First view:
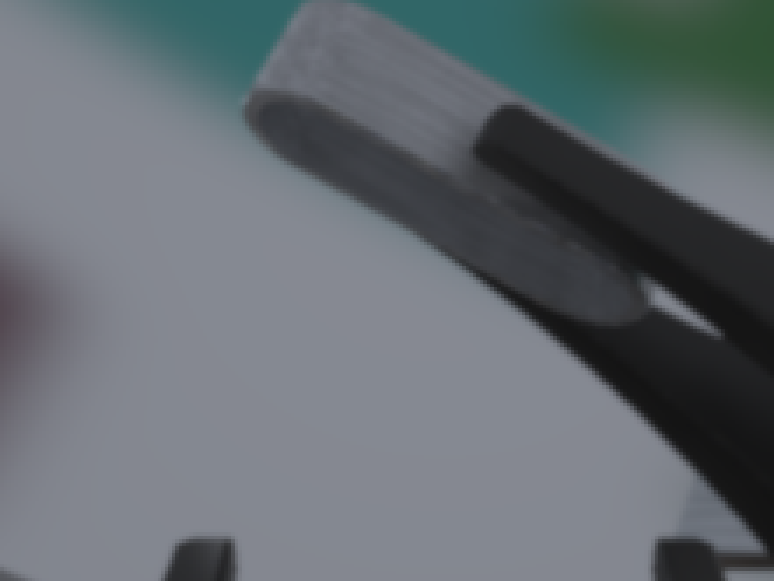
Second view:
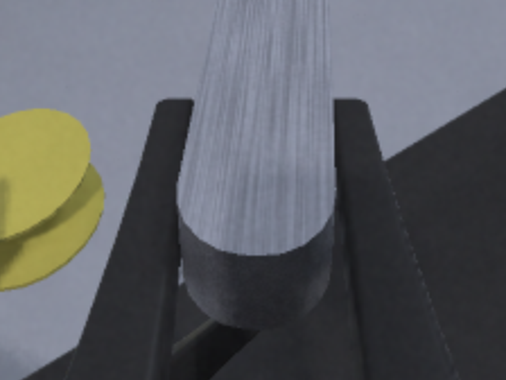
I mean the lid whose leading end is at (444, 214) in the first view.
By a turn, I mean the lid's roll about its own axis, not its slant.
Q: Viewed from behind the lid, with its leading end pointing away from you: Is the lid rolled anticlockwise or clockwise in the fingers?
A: Clockwise
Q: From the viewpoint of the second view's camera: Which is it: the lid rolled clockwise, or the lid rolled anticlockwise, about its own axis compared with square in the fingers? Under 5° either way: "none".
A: none
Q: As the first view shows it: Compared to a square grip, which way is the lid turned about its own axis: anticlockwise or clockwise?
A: Anticlockwise
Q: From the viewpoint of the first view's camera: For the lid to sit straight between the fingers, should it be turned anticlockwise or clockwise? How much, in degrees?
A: 4° clockwise
